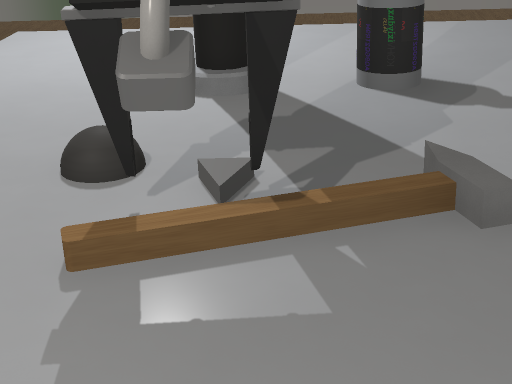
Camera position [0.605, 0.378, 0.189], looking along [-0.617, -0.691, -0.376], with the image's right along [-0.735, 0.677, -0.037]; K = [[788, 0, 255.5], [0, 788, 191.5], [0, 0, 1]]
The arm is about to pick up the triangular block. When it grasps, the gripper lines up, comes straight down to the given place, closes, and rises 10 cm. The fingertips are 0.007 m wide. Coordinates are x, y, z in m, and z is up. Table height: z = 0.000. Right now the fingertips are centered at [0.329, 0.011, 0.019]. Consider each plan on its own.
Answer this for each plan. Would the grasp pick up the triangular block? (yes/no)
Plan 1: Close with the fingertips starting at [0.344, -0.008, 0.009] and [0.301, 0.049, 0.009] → yes
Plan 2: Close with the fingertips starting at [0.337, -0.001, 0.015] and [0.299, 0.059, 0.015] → no
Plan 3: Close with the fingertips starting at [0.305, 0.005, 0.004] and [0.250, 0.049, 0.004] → no
